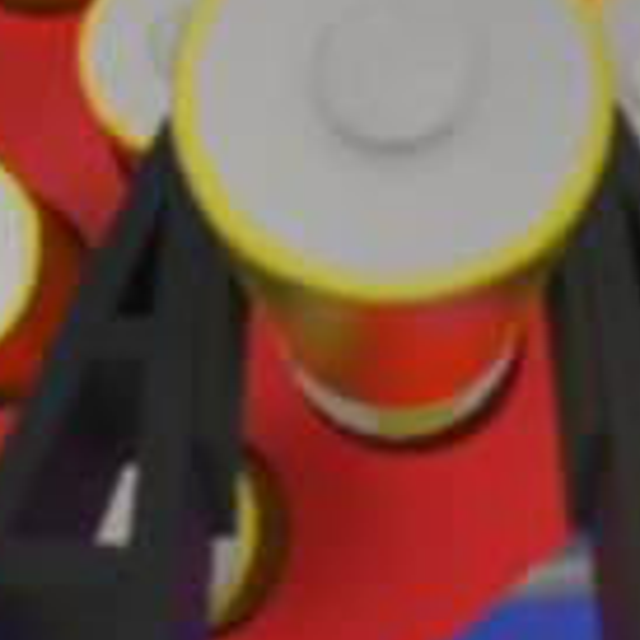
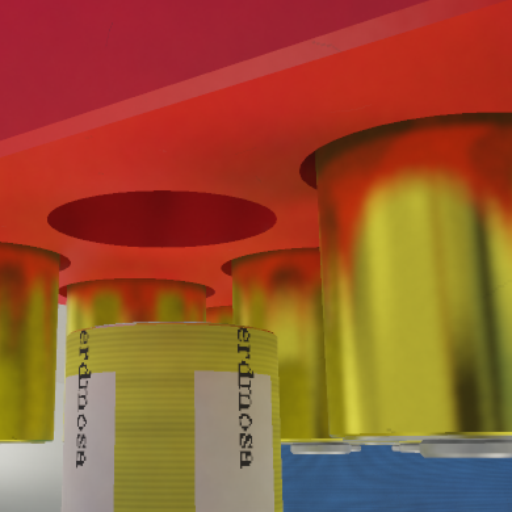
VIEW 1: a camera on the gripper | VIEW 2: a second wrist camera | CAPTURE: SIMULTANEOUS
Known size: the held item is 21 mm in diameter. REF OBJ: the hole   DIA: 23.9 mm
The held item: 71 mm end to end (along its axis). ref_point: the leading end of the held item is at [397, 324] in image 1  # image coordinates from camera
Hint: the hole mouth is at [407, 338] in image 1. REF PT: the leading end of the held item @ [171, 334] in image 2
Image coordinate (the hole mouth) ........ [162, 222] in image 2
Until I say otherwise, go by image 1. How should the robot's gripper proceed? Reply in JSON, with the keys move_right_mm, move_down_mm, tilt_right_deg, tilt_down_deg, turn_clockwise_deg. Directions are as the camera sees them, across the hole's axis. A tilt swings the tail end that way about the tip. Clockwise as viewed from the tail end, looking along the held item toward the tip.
{"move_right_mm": 1.0, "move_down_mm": -0.5, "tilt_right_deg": 0, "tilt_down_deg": 0, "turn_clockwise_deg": 0}
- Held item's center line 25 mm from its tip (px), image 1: [396, 271]
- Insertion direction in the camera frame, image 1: [0.04, 0.41, 0.91]
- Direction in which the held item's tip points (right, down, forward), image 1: [0.03, 0.41, 0.91]
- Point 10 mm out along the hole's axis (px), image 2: [162, 318]
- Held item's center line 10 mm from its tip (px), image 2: [171, 437]
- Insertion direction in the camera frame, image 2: [0.00, -0.96, 0.27]
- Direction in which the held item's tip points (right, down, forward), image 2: [0.00, -0.96, 0.27]
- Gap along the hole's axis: 11.7 mm
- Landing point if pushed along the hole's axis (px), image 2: [171, 221]
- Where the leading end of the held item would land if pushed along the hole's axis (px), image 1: [398, 343]
